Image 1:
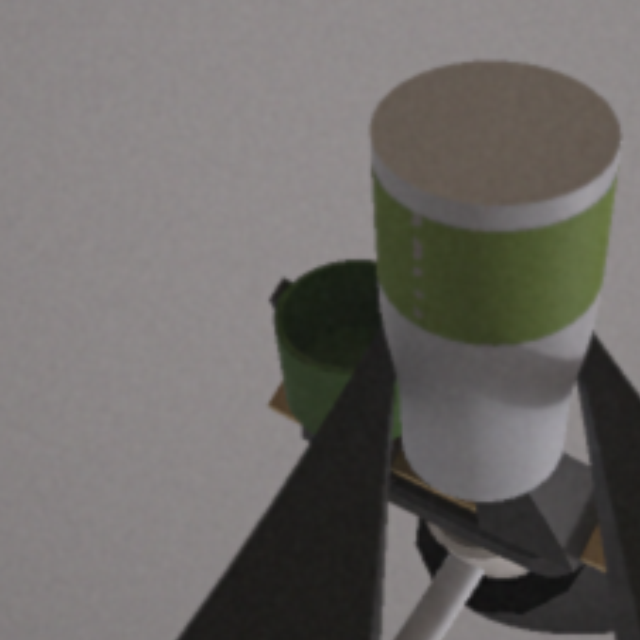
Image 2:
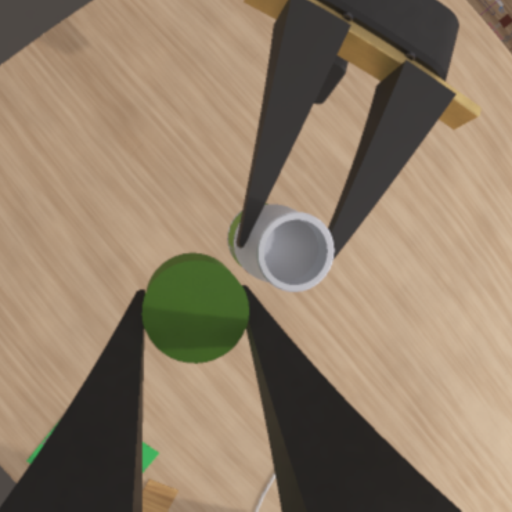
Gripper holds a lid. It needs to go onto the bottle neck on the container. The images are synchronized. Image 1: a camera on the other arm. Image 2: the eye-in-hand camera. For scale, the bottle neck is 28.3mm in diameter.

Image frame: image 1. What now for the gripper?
Shift the lid 23.2 mm right and 32.1 mm toward the camera. Then guide it straight on.
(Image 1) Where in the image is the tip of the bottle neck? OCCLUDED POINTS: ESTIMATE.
(483, 437)
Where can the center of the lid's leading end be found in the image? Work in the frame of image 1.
(354, 313)
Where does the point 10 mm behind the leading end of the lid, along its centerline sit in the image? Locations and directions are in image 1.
(357, 346)
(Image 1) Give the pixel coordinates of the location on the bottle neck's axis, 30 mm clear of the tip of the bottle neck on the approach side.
(478, 527)
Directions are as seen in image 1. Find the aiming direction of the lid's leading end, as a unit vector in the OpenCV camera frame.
[0.00, -0.81, -0.59]
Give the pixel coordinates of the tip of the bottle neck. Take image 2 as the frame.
(296, 252)
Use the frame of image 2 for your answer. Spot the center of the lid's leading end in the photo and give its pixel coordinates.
(192, 298)
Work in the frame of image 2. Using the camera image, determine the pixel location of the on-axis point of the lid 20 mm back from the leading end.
(195, 311)
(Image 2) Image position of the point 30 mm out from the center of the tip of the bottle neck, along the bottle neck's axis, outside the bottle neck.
(322, 263)
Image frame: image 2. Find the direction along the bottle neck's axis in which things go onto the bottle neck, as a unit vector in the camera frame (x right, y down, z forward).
[-0.02, 0.04, 1.00]
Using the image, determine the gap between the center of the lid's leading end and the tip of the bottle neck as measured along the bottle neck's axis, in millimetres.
0.1 mm
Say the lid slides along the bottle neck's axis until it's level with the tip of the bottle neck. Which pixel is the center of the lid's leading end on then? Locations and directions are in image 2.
(192, 298)
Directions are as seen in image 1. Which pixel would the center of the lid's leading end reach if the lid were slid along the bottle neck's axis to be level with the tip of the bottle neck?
(354, 312)
